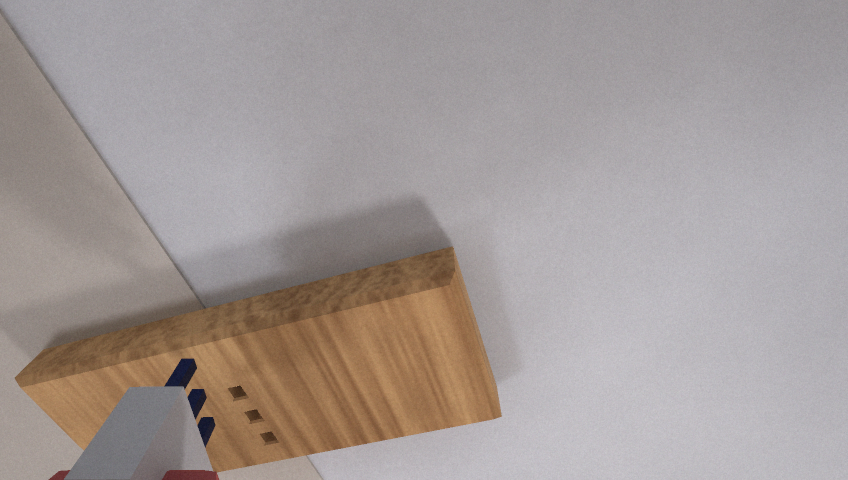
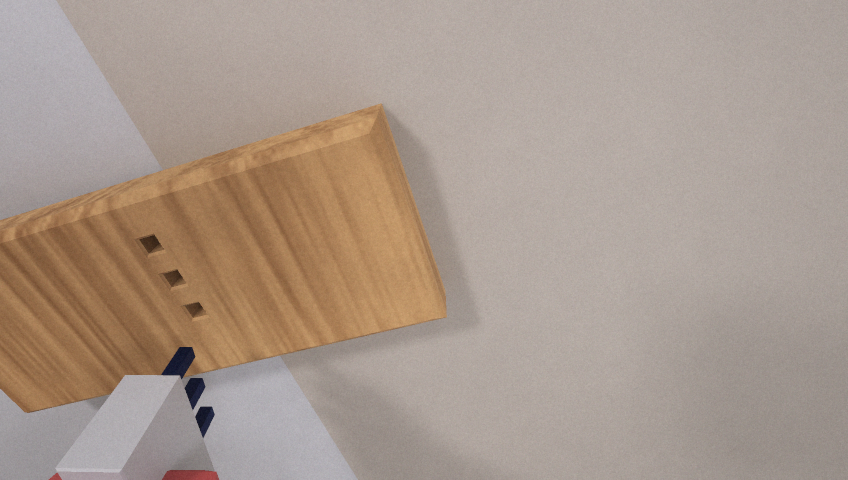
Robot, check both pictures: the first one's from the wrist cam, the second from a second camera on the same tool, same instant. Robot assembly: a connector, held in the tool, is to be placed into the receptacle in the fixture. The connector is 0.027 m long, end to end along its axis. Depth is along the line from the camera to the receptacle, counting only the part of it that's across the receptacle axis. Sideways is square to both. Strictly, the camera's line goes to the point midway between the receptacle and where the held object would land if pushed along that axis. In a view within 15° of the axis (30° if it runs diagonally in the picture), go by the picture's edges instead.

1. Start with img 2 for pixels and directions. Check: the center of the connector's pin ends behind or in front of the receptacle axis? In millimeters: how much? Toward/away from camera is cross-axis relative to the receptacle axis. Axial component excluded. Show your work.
Img 2: leading end at [198, 382], receptacle at [173, 280]
Img 1: leading end at [199, 393], receptacle at [252, 416]
Let g be the gap along the axis, d the offset away from img 2's camera, and s the offset to the right in img 2
s ≈ 14.3 mm
In img 2 it looks 13.5 mm out along the axis: 0.69 g + 0.72 d - 0.07 s = 13.5
In img 1 it looks -1.3 mm out along the axis: 0.8 g - 0.59 d - 0.14 s = -1.3
Solving: g = 9.2 mm, d = 11.3 mm
Final answer: behind, 11.3 mm
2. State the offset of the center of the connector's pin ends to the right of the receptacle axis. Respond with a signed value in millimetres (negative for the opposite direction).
+14.3
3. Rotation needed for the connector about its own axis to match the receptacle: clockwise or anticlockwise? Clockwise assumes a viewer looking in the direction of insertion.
anticlockwise
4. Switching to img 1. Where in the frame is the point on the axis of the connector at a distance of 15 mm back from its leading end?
[163, 461]
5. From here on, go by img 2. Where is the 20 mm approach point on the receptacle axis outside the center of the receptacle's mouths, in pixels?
[113, 353]
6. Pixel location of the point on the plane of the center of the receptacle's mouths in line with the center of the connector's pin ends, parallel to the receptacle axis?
[216, 349]
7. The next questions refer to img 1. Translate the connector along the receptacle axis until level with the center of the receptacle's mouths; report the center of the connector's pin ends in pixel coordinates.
[217, 360]
